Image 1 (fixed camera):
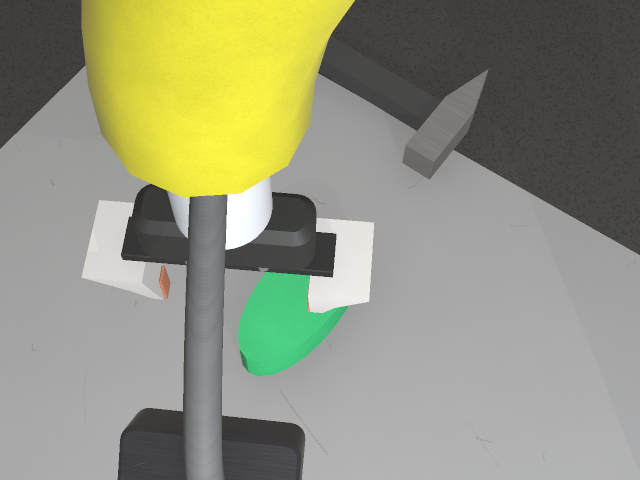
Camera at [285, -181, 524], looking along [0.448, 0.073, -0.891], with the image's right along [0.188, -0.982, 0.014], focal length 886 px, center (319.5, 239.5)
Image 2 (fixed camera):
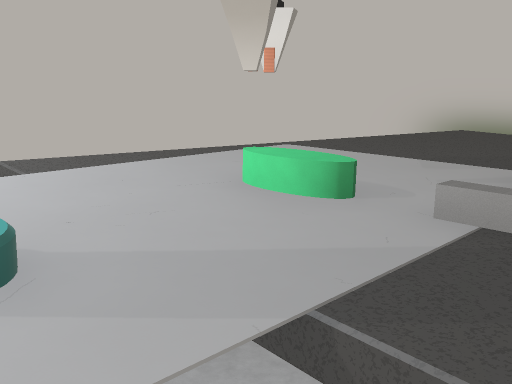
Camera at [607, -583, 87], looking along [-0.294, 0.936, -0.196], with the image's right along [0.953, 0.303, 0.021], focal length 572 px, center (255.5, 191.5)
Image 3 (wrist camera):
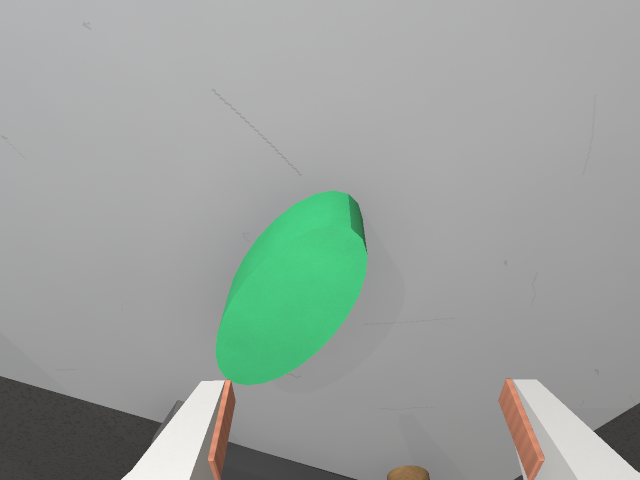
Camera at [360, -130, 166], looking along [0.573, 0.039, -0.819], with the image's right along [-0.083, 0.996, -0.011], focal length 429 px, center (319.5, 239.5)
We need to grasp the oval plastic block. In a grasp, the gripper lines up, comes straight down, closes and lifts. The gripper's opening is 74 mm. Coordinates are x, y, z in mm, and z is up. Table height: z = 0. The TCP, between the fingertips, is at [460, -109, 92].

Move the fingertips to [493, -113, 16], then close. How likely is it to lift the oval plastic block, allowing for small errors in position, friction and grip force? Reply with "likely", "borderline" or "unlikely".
unlikely
